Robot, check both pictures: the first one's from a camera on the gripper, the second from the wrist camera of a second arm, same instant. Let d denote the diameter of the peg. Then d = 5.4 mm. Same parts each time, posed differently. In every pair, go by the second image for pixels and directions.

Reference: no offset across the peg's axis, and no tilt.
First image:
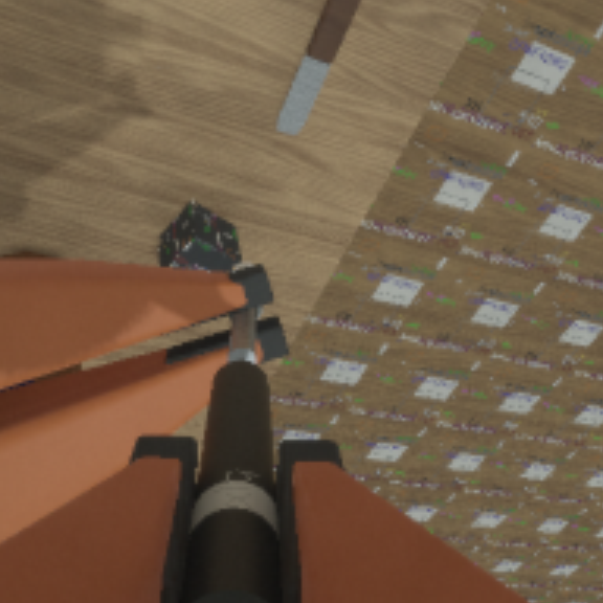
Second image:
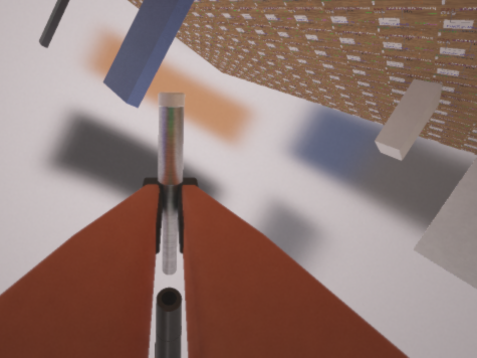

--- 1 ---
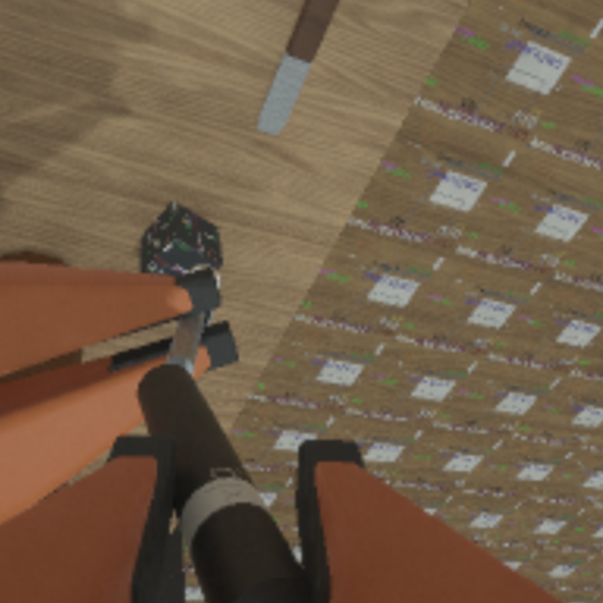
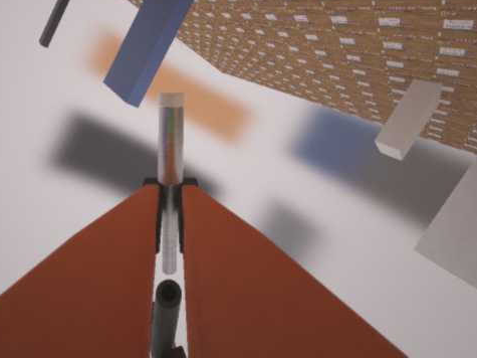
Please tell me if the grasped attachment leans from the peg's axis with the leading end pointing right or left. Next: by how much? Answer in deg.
right, 4°
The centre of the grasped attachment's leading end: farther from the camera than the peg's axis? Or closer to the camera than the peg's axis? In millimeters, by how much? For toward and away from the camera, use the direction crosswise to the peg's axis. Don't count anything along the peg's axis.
closer, 1 mm
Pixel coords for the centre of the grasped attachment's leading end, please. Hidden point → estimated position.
[168, 292]

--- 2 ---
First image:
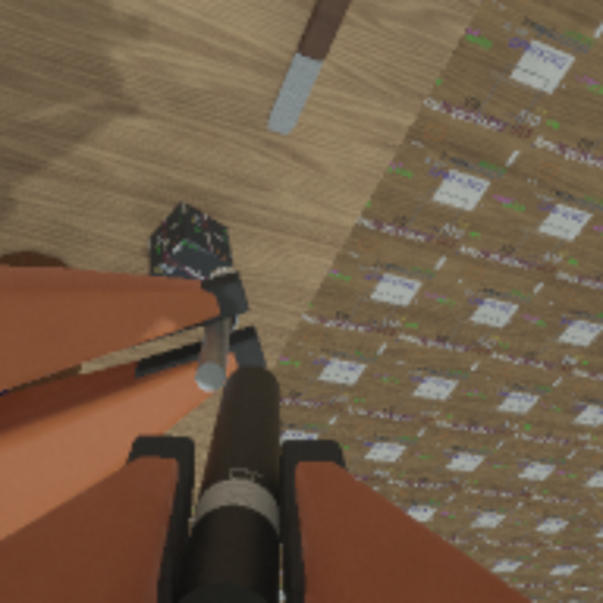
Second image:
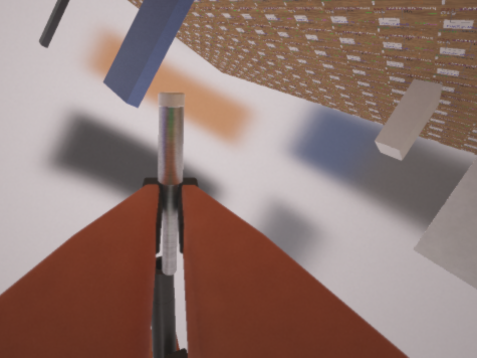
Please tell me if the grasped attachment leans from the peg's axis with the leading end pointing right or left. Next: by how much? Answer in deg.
left, 2°
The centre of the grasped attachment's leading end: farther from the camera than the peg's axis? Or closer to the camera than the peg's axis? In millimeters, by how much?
farther, 7 mm
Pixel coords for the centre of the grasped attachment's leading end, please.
[161, 264]
